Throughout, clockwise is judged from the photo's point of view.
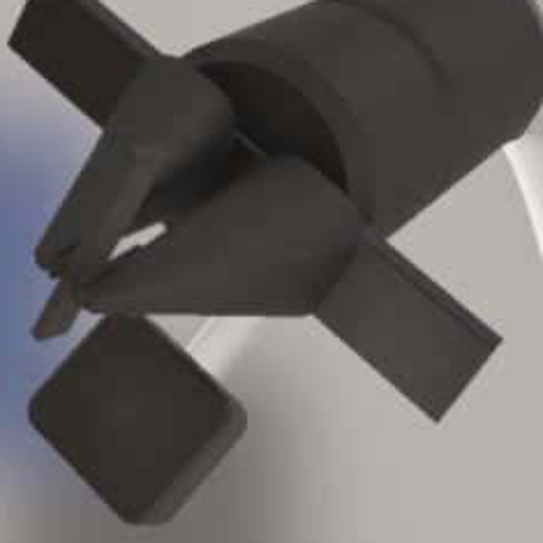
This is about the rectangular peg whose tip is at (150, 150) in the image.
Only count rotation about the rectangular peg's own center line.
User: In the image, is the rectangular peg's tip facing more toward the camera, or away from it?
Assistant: toward

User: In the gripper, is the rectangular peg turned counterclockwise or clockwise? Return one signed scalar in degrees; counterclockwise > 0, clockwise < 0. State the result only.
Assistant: -13
